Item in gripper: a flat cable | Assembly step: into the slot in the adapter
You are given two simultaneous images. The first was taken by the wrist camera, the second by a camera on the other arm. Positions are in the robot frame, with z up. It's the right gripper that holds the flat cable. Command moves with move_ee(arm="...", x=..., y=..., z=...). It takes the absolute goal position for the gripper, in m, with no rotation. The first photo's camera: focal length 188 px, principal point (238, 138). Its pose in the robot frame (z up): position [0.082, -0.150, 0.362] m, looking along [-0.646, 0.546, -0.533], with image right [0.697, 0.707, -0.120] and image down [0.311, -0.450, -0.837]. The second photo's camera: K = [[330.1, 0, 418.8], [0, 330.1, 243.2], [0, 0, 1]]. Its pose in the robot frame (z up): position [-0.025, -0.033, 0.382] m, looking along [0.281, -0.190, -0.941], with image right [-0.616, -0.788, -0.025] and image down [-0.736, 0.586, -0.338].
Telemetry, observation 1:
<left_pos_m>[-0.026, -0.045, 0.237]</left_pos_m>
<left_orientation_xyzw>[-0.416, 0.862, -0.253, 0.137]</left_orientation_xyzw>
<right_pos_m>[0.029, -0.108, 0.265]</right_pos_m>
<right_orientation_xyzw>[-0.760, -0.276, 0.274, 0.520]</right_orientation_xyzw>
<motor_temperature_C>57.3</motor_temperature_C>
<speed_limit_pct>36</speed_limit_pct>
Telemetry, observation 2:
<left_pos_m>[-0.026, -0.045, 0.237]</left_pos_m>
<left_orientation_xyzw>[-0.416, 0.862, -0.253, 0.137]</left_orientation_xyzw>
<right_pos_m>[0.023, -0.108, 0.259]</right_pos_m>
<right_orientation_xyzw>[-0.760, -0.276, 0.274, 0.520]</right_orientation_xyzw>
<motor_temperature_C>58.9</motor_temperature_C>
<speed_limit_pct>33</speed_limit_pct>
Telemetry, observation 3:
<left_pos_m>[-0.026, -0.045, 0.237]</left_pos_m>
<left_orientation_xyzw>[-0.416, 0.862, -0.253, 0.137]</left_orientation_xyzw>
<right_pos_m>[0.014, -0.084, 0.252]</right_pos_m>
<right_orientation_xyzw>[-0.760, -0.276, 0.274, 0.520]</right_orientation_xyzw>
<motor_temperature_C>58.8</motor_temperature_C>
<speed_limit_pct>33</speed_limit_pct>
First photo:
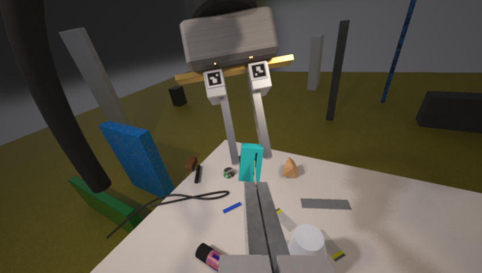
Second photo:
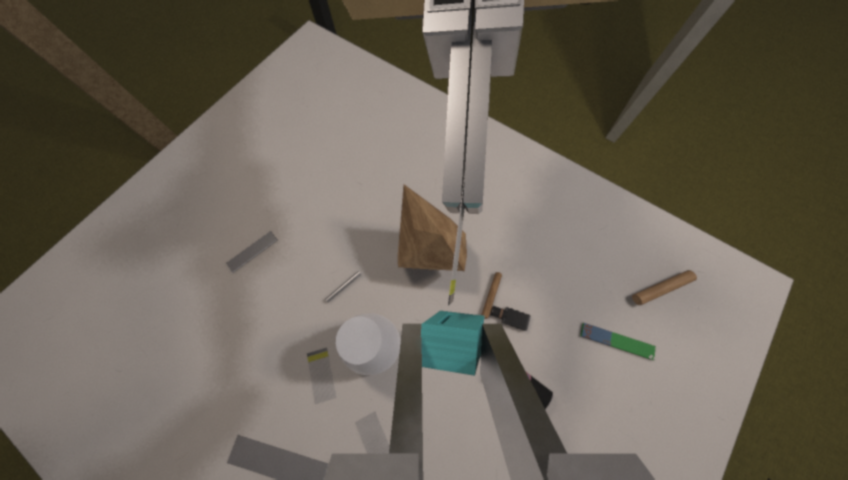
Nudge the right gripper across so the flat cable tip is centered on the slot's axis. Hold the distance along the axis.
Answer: move_ee(arm="right", x=0.015, y=-0.082, z=0.254)
